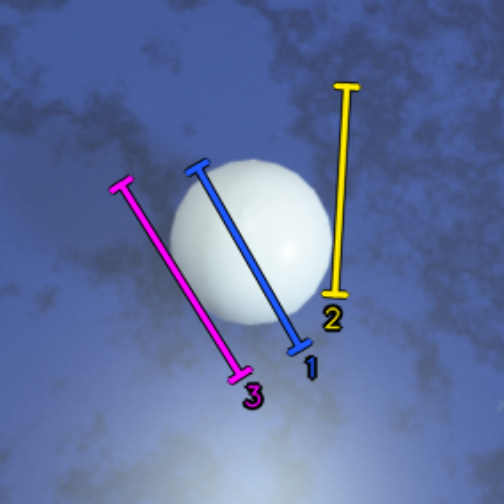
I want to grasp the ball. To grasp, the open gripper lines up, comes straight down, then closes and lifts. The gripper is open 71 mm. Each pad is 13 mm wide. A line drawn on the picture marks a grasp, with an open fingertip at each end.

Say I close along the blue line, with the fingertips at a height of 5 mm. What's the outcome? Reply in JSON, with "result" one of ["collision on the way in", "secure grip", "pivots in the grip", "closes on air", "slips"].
{"result": "secure grip"}
